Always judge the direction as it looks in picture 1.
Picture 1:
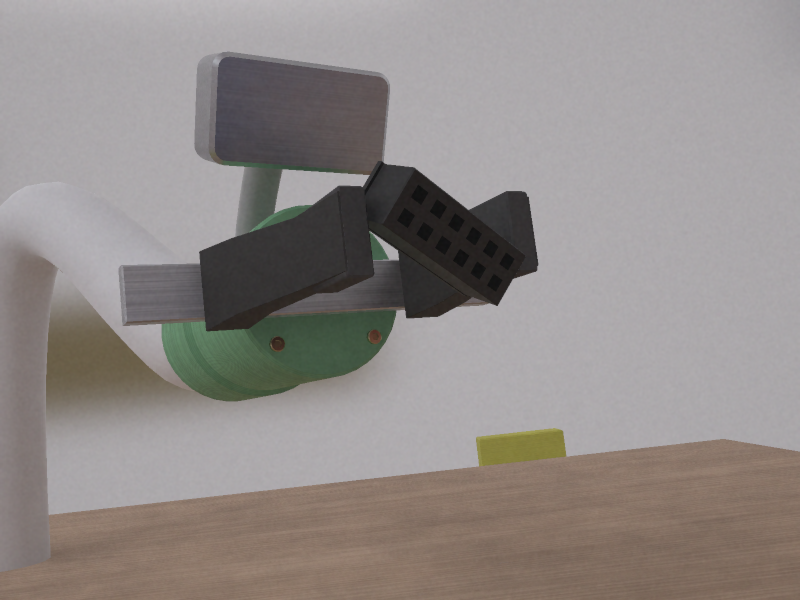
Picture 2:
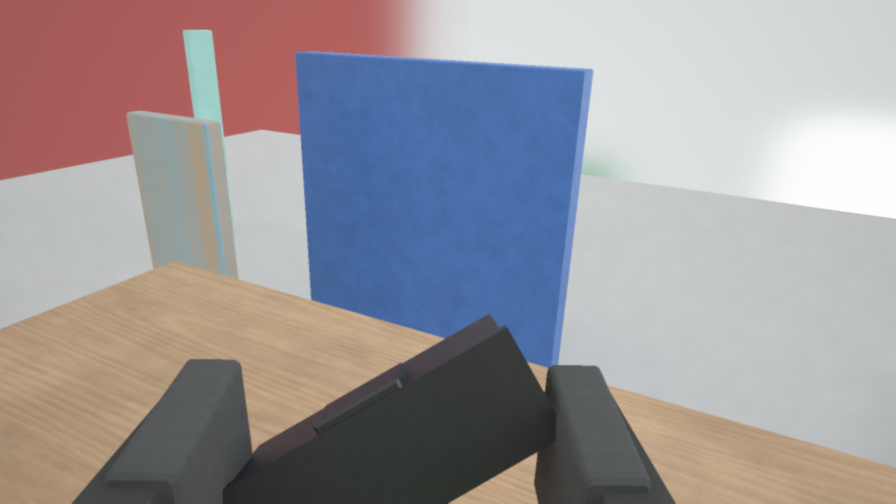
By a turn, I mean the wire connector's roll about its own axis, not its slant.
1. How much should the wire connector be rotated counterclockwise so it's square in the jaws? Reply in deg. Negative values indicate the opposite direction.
+30.9
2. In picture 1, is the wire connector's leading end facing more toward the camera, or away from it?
Toward
